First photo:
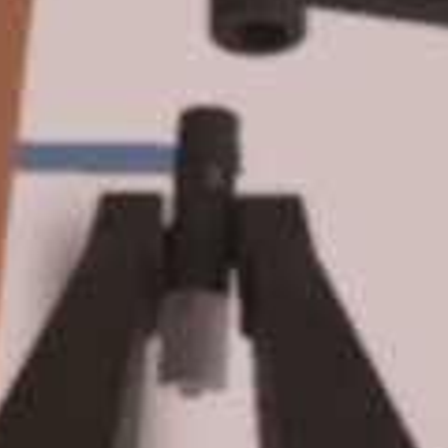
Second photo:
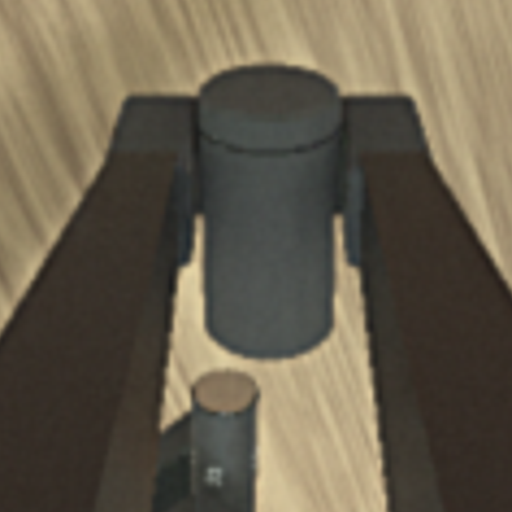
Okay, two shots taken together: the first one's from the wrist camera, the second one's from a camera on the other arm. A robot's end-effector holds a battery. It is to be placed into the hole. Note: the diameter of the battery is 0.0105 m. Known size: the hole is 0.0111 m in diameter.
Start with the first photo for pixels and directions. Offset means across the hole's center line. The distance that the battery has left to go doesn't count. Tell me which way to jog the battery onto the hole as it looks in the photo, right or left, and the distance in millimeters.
Right, 8.6 millimeters
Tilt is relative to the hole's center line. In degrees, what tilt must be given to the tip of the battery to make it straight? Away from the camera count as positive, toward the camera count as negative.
-1.9°
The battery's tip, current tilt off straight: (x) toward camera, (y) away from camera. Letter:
y
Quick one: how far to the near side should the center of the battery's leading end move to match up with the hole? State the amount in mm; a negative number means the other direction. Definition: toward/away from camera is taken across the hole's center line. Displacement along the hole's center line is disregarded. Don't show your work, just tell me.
-7.1
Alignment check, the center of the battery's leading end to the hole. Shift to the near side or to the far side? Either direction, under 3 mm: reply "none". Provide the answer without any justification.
Far side
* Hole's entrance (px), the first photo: (258, 36)
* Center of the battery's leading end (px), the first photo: (209, 116)
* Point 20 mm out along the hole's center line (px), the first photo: (260, 139)
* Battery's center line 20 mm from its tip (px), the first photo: (201, 232)
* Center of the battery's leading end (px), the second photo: (225, 390)
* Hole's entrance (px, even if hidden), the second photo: (269, 321)
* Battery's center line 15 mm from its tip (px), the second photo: (224, 464)
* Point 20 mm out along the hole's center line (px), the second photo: (269, 438)
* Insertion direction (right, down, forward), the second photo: [0.00, -0.93, -0.37]
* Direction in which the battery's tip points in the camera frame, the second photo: [0.03, -0.91, -0.42]
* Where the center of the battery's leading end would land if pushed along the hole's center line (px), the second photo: (223, 285)
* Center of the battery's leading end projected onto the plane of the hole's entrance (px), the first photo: (209, 17)
